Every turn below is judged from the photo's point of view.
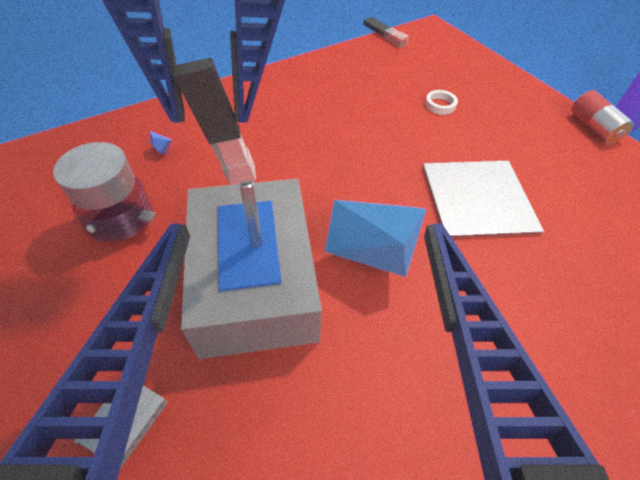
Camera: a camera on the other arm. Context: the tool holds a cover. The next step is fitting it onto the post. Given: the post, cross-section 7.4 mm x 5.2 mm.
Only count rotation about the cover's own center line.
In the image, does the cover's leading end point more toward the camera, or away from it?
Away
